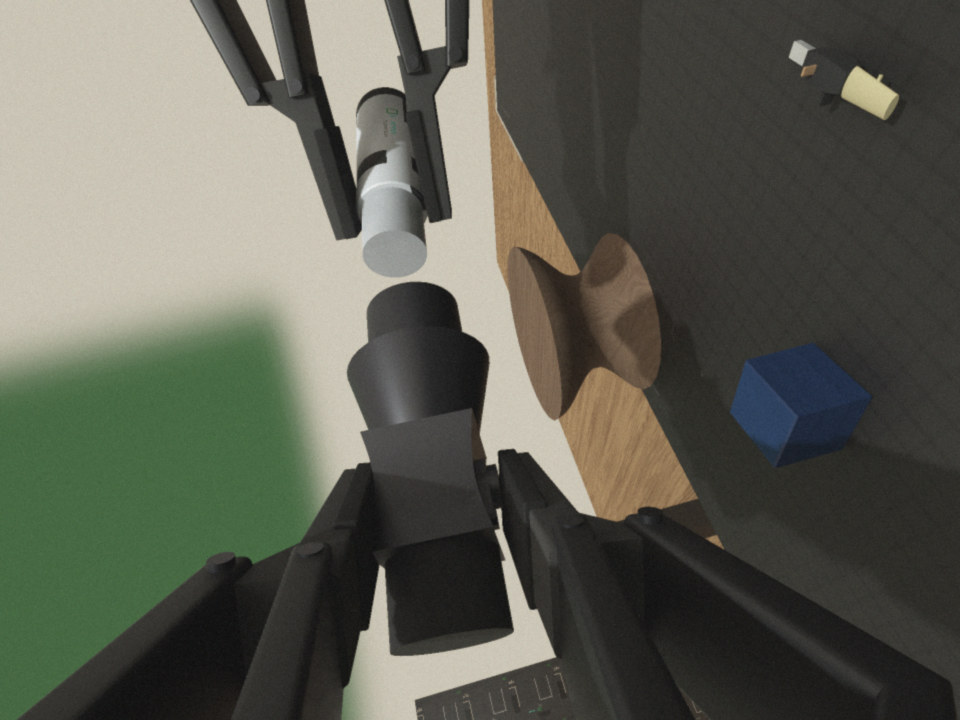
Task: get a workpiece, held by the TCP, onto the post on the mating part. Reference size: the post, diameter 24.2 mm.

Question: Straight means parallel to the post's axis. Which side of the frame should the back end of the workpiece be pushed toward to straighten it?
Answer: Left
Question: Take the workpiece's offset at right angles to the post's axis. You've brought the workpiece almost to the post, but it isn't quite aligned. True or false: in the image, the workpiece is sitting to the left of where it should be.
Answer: False
